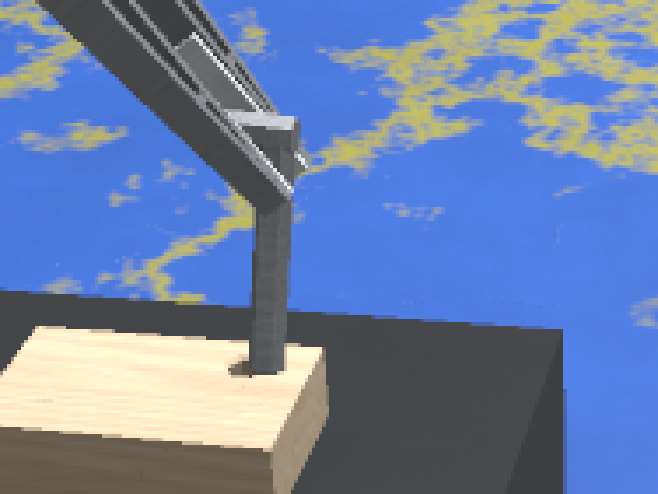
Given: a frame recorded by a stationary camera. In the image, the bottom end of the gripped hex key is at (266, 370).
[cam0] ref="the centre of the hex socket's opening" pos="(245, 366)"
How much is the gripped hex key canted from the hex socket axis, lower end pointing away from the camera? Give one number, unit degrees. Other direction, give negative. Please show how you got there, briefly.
If it were straight, the gripped hex key would be seen about 60° from end-on
It's seen about 73° from end-on
Its tail end leans 73 - 60 = 13° further from the camera, so its lower end points nearer to the camera
Final answer: -13
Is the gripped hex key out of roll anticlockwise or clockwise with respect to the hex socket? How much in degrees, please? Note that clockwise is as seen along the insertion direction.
Unclear from this view: probably between 26° clockwise and 17° anticlockwise. I'd look again from closer, or from another side.
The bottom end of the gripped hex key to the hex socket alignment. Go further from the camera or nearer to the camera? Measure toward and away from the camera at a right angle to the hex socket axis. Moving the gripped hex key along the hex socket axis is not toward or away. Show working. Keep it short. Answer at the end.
Lower end at (266, 370), hex socket at (245, 366)
Gap along the axis ≈ 2.7 mm
Pushed straight in, it lands at (267, 380)
Its miss has a component of 16.9 px nearer to the camera
Scale that way ≈ 2.2 px/mm
Offset = 16.9 / 2.2 = 7.7 mm
Final answer: Further
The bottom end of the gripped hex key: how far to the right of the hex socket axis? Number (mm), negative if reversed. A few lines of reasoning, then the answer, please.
Lower end at (266, 370), hex socket at (245, 366)
Gap along the axis ≈ 2.7 mm
Pushed straight in, it lands at (267, 380)
Its miss has a component of 20.3 px to the right
Scale that way ≈ 4.36 px/mm
Offset = 20.3 / 4.36 = 4.7 mm
Final answer: 4.7
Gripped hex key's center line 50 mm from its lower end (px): (275, 153)
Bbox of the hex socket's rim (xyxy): [227, 357, 263, 375]
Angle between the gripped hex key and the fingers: 43°
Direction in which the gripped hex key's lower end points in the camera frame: [-0.05, 0.94, 0.35]
